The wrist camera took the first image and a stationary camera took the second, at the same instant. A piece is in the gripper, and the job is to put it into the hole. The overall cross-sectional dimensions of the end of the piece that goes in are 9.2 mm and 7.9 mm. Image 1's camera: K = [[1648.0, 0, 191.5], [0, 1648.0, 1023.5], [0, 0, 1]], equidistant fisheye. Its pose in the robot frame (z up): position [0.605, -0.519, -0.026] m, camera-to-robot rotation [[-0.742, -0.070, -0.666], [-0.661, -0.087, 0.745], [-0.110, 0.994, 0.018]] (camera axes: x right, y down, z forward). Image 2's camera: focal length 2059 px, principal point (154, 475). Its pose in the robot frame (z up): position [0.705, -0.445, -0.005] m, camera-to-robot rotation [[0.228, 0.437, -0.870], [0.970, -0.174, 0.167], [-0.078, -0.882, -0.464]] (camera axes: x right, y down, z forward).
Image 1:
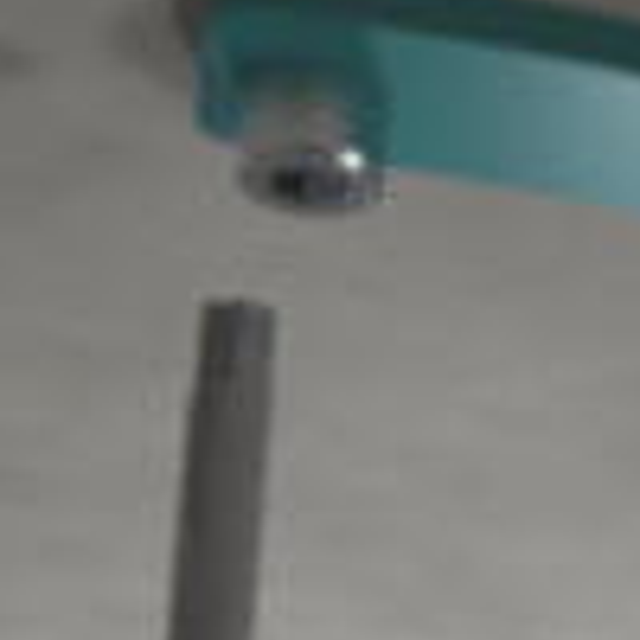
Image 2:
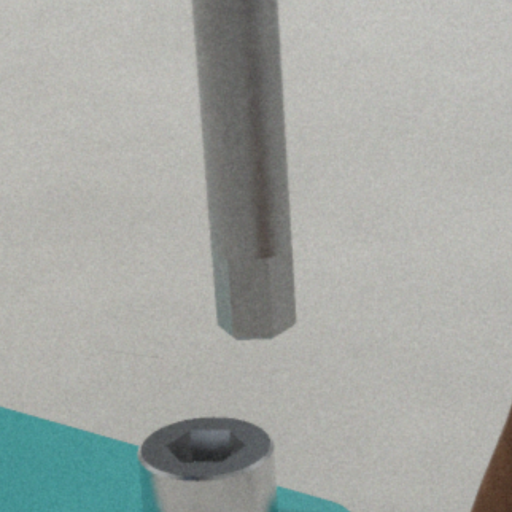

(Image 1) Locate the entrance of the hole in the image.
(308, 186)
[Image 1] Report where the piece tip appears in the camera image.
(239, 312)
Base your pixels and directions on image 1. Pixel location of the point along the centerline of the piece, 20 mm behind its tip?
(223, 483)
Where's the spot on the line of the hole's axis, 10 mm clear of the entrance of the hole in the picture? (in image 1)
(300, 265)
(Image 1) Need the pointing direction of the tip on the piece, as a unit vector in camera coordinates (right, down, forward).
[0.09, -1.00, -0.04]
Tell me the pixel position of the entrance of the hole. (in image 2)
(205, 446)
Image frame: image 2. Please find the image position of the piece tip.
(257, 328)
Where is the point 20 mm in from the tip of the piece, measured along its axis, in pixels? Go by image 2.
(245, 160)
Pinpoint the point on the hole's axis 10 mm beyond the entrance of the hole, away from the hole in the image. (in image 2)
(199, 369)
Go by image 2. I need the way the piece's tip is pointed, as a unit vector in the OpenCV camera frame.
[0.09, 0.89, 0.44]
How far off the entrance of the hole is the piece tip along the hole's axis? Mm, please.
15.0 mm
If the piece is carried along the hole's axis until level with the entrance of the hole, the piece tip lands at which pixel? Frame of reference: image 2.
(264, 444)
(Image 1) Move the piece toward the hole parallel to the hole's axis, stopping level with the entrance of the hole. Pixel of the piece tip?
(252, 194)
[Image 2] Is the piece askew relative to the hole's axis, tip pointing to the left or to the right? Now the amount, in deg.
0°
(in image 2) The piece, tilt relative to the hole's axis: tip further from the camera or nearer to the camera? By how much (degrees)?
2° nearer
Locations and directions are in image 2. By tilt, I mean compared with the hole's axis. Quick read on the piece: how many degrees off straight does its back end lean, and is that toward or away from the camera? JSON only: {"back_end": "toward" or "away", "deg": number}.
{"back_end": "away", "deg": 2}
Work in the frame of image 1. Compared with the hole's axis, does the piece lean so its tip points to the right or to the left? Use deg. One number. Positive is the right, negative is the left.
-1
